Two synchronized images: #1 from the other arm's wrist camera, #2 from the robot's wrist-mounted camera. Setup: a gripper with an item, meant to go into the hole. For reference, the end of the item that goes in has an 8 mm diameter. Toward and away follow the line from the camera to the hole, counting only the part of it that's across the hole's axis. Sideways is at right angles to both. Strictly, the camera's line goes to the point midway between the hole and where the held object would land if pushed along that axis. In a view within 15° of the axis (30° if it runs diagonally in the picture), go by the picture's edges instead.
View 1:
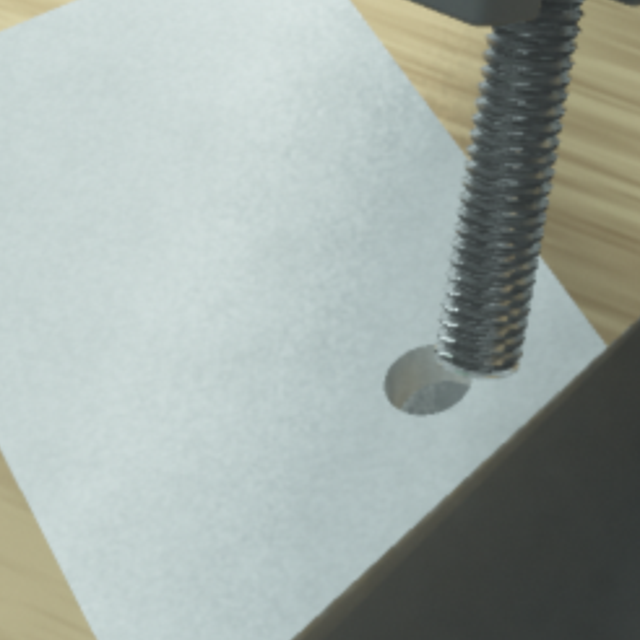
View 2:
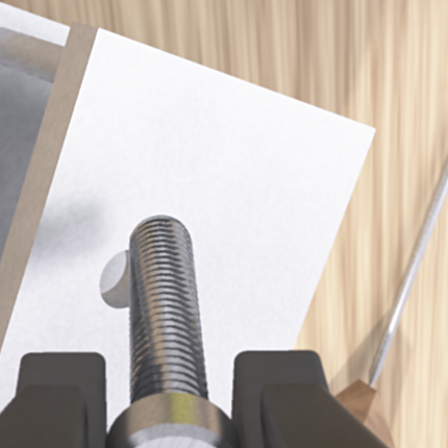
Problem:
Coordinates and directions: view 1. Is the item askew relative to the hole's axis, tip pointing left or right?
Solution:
Left
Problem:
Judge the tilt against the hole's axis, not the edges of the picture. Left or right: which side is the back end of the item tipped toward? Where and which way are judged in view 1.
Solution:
Right
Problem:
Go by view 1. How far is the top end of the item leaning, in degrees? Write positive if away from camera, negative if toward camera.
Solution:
+25°
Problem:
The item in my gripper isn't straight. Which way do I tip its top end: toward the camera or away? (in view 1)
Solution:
Toward the camera.
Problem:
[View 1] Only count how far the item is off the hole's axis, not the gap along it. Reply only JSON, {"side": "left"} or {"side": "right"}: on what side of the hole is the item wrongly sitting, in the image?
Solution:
{"side": "right"}
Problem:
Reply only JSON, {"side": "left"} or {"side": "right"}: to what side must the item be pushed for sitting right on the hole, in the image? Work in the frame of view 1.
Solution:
{"side": "left"}
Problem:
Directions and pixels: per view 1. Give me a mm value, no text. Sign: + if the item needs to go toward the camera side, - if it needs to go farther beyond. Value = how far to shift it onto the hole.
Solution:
-6.3
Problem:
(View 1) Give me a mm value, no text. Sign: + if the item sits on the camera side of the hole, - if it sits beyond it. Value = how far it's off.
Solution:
6.3
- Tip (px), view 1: (476, 362)
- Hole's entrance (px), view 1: (428, 379)
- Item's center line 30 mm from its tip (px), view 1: (530, 50)
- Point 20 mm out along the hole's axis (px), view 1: (380, 246)
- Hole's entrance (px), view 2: (125, 279)
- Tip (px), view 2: (160, 242)
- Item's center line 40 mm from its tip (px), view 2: (170, 424)
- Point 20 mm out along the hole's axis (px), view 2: (218, 332)
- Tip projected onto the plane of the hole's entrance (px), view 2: (123, 223)
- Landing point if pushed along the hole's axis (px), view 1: (493, 413)
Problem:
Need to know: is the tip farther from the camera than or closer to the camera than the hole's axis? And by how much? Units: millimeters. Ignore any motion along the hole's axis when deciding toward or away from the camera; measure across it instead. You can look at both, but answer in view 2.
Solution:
Closer, 4.7 mm
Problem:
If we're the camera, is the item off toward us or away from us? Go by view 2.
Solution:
toward us
